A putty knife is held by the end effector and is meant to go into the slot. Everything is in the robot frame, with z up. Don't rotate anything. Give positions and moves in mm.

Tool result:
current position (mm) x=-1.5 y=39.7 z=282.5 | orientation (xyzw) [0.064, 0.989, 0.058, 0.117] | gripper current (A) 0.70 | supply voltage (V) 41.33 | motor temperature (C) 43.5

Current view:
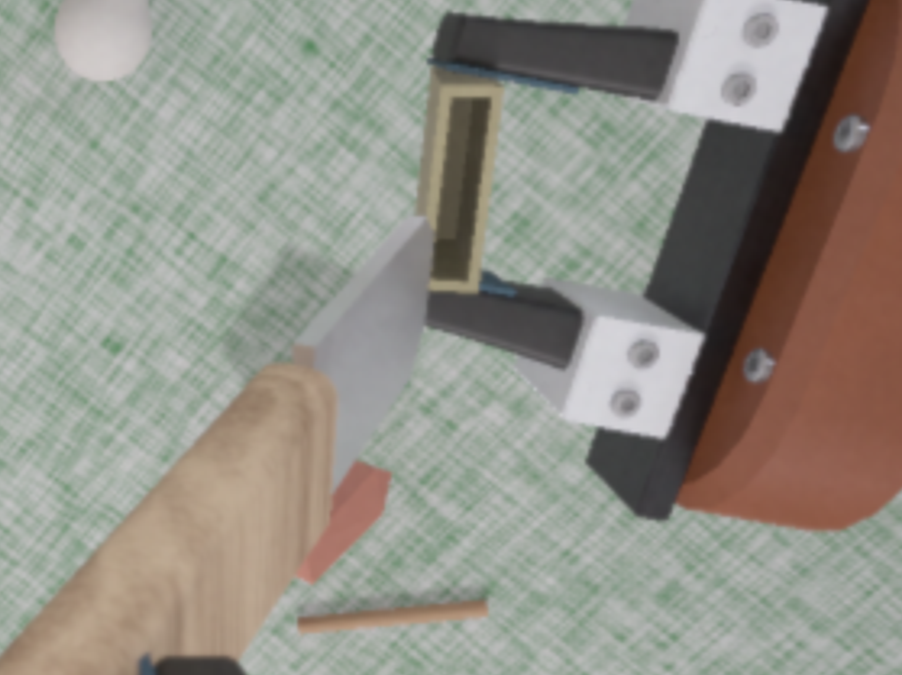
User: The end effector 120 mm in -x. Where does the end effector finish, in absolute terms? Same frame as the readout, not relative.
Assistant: x=-121.5 y=39.7 z=282.5
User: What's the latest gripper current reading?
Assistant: 0.70 A
